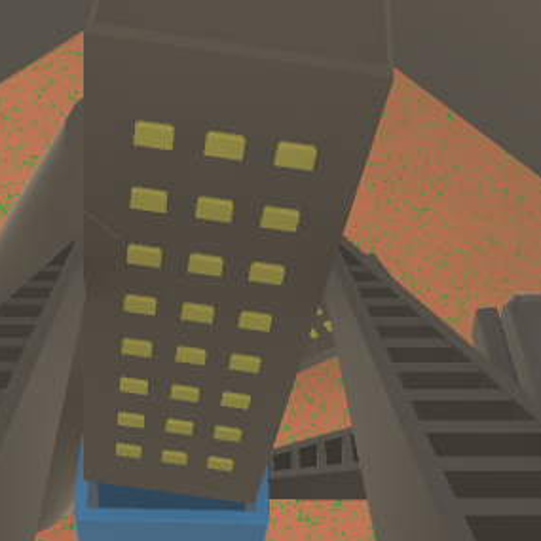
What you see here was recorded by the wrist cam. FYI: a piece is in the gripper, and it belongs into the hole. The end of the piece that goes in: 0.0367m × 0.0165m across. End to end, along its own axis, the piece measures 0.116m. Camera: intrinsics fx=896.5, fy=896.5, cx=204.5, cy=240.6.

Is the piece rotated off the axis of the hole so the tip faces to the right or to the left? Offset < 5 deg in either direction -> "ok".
ok
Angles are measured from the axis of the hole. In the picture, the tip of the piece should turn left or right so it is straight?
right
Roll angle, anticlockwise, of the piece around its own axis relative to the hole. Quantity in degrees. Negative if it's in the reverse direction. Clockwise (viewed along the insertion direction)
-6
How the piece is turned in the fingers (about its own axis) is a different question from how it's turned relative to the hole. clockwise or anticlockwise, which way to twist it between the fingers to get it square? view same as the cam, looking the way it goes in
anticlockwise
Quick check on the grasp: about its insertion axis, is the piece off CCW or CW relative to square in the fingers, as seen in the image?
CW
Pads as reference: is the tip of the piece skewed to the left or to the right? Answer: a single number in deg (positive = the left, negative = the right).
+6
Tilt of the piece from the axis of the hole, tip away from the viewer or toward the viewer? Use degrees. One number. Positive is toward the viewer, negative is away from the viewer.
-3
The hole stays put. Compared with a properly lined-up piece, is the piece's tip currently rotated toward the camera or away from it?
The tip is rotated 3° away from the camera.
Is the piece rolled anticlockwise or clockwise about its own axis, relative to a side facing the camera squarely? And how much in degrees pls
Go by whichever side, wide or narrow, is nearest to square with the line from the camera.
anticlockwise, 1 deg
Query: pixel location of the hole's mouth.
[173, 474]
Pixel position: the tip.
[173, 459]
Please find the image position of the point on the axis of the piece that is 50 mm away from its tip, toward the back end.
[194, 325]
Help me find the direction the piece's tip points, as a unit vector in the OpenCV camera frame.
[-0.10, 0.66, 0.75]
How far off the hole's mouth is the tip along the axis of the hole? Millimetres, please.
6 mm
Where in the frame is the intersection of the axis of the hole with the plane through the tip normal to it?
[173, 459]
